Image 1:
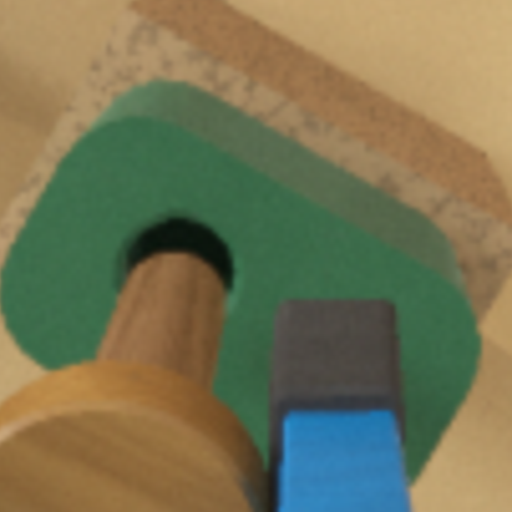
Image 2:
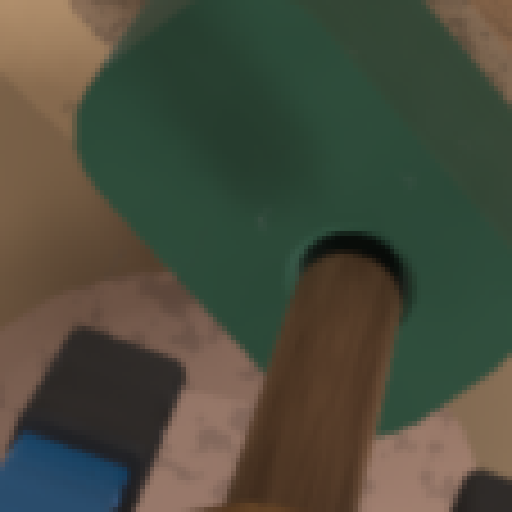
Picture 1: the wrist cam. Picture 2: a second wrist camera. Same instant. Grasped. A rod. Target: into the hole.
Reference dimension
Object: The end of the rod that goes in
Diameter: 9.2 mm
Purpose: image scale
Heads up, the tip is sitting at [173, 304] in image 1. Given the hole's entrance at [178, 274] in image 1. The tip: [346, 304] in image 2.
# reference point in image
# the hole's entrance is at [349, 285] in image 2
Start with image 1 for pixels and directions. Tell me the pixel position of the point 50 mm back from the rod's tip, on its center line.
[116, 504]

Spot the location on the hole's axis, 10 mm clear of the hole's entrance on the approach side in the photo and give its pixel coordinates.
[170, 297]

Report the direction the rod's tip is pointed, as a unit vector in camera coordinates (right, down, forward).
[-0.06, -0.10, 0.99]

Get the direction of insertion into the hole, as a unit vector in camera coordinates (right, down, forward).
[-0.05, -0.07, 1.00]

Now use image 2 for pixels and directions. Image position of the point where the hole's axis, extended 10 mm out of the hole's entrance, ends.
[335, 336]

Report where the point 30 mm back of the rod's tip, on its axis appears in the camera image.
[300, 473]

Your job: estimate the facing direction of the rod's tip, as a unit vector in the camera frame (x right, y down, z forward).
[0.00, -0.31, 0.95]

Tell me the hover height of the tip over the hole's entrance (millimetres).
6.4 mm

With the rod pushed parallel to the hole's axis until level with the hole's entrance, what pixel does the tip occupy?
[355, 272]

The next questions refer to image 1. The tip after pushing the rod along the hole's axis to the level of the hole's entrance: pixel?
[178, 289]

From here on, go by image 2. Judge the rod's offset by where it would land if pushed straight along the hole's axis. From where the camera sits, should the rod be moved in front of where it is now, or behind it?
behind

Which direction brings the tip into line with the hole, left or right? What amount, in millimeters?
Left, 0.1 mm

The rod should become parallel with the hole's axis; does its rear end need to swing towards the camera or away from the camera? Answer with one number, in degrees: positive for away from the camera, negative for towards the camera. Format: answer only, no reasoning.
+2

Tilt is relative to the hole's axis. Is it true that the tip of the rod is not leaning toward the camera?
Yes
